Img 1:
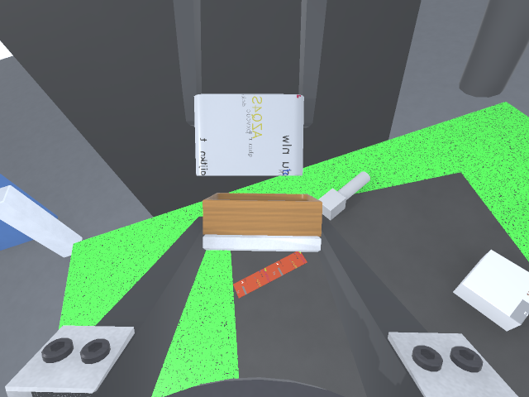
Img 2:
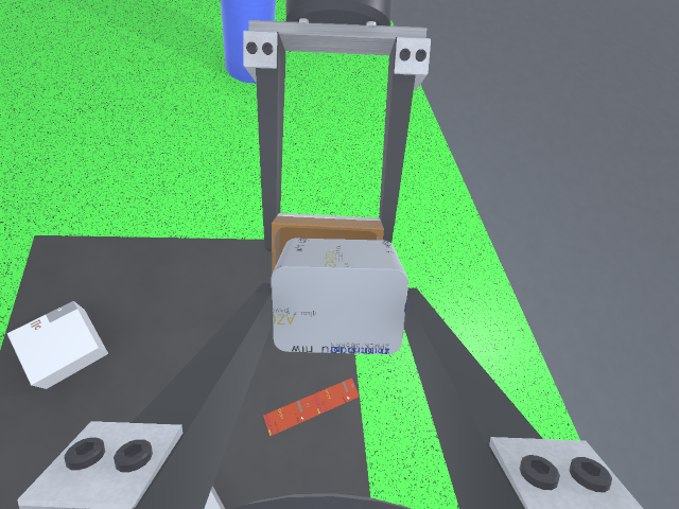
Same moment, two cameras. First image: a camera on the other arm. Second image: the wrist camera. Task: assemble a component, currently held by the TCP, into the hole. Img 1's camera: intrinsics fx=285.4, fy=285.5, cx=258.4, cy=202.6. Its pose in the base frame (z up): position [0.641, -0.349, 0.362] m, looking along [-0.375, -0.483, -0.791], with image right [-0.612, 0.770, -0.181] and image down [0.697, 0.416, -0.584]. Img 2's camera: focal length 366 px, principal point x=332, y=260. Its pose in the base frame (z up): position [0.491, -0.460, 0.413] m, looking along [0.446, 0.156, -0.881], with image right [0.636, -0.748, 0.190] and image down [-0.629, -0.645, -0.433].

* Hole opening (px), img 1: x=262, y=196
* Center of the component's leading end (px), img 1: x=250, y=174
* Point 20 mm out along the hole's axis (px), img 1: x=263, y=161
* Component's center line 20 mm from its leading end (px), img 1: x=249, y=139
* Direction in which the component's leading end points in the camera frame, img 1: [0.00, 0.99, 0.12]
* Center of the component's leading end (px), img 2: x=338, y=276
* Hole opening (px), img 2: x=325, y=265
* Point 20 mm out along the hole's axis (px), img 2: x=324, y=279
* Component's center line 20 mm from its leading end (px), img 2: x=338, y=292
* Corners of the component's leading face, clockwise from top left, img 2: x=284, y=237, x=395, y=240, x=389, y=311, x=286, y=309
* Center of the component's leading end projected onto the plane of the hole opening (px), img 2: x=339, y=267
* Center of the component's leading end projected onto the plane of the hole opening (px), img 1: x=249, y=196

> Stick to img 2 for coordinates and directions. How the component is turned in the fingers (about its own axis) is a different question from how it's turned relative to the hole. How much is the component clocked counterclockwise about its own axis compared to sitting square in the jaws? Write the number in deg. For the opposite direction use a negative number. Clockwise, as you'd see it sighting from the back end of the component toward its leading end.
0

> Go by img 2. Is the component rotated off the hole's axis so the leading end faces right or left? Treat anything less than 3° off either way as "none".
none

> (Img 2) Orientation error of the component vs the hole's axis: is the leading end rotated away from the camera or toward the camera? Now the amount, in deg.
0°

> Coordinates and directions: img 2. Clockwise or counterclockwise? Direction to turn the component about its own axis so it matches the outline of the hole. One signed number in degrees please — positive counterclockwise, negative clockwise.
-1
